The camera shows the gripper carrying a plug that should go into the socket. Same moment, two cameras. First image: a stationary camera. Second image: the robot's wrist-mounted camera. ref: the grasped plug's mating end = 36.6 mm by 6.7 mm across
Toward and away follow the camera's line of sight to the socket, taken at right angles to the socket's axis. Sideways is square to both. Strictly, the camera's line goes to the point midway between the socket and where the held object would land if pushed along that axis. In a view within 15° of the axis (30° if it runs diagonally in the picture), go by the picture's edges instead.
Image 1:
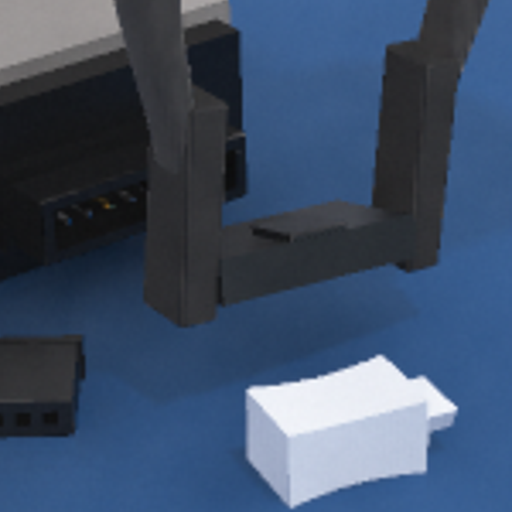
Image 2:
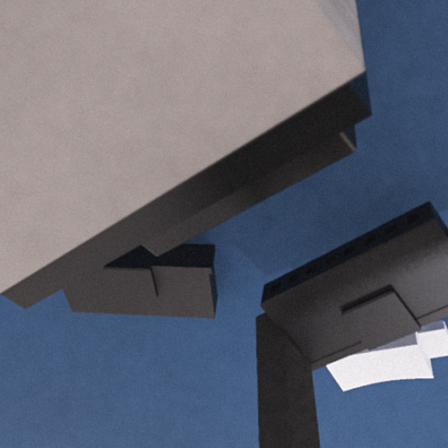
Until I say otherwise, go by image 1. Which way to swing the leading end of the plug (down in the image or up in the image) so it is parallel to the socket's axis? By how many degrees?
up, 10°
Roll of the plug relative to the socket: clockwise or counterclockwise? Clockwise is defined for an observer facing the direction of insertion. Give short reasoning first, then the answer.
Across its leading end, its midline runs from (246, 220) to (249, 261)
Matched to the socket, that would run from (244, 221) to (251, 261)
So it's rolled about 6° clockwise
So: clockwise
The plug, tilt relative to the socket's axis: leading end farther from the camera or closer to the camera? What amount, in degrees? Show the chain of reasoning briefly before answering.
Leading end at (248, 241)
10 mm back along its center line: (284, 249)
If it were straight, that would be at (285, 263)
The difference has a component of 6.5 px closer to the camera
At about 4.49 px/mm, that's 6.5 / 4.49 = 1.4 mm
Its back end leans asin(1.4 / 10) = 8° that way, so its leading end points farther from the camera
So: farther, 8°
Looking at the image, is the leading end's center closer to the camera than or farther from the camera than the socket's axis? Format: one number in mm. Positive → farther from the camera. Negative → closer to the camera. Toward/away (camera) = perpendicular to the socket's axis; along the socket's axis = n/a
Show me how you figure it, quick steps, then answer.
Image 1: leading end at (248, 241), socket at (148, 199)
Image 2: leading end at (340, 254), socket at (248, 187)
Let g be the gap along the axis, d the offset away from image 1's camera, and s the offset downward in image 1
s ≈ -2.4 mm
In image 1 it looks 17.2 mm out along the axis: 0.66 g + 0.75 d = 17.2
In image 2 it looks 21.0 mm out along the axis: 0.88 g - 0.08 d - 0.47 s = 21.0
Solving: g = 22.8 mm, d = 2.8 mm
So: 2.8
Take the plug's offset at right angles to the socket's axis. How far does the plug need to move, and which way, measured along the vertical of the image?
2.4 mm toward the bottom
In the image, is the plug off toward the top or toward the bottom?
Top
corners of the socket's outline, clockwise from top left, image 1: (53, 211), (236, 148), (237, 187), (56, 251)
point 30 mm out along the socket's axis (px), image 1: (256, 263)
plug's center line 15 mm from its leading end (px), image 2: (381, 309)
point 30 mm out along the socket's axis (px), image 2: (343, 282)
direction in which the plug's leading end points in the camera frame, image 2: [-0.61, -0.73, -0.32]
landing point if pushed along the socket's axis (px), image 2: (265, 178)
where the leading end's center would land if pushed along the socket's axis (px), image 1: (165, 193)
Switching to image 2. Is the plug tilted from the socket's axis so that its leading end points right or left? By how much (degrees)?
right, 6°
